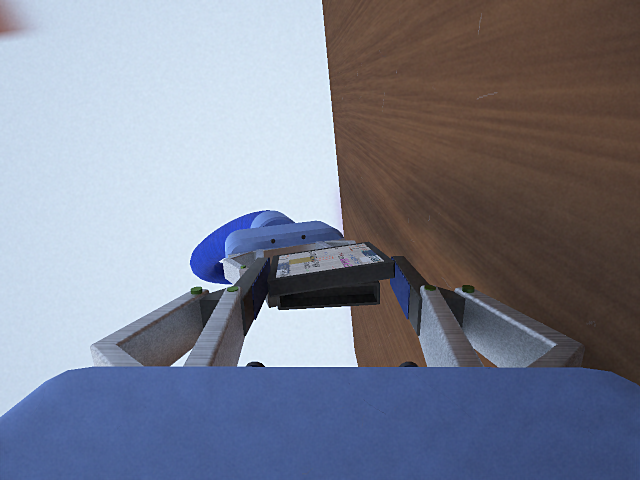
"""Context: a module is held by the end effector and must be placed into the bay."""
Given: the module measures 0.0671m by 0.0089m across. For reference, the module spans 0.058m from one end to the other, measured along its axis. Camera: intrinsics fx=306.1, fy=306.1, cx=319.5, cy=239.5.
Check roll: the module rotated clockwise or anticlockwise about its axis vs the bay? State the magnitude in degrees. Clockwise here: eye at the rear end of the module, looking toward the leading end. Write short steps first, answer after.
Across its leading end, its midline runs from (276, 261) to (367, 247)
Matched to the bay, that would run from (276, 258) to (367, 250)
So it's rolled about 4° anticlockwise
Answer: anticlockwise, 4°
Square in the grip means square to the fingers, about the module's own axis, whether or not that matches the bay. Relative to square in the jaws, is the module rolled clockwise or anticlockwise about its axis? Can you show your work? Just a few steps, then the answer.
Across its leading end, its midline runs from (276, 261) to (367, 247)
Square in the fingers, that would run from (275, 256) to (367, 252)
So it's rolled about 7° anticlockwise
Answer: anticlockwise
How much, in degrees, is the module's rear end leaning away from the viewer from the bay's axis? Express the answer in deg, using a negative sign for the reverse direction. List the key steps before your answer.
Leading end at (322, 254)
50 mm back along its center line: (331, 275)
If it were straight, that would be at (322, 281)
The difference has a component of 4.7 px toward the viewer
At about 1.74 px/mm, that's 4.7 / 1.74 = 2.7 mm
Its rear end leans asin(2.7 / 50) = 3° that way, so its leading end points away from the viewer
Answer: -3
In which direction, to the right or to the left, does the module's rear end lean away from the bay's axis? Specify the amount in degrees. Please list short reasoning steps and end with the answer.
Leading end at (322, 254)
50 mm back along its center line: (331, 275)
If it were straight, that would be at (322, 281)
The difference has a component of 8.4 px to the right
At about 1.85 px/mm, that's 8.4 / 1.85 = 4.5 mm
Its rear end leans asin(4.5 / 50) = 5° that way, so its leading end points to the left
Answer: right, 5°
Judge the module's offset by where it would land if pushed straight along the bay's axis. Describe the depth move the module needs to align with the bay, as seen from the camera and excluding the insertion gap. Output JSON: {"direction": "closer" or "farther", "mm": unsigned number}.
{"direction": "farther", "mm": 33.6}
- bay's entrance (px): (328, 296)
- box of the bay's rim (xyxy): [279, 285, 377, 307]
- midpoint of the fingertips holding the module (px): (330, 270)
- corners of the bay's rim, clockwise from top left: (279, 290), (376, 285), (377, 302), (280, 307)
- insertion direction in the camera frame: [0.00, -0.25, 0.97]
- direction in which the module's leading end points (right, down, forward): [-0.09, -0.19, 0.98]
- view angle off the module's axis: 15°
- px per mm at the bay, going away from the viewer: 1.3
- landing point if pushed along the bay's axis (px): (322, 252)
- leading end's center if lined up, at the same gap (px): (328, 298)
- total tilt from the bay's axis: 6°
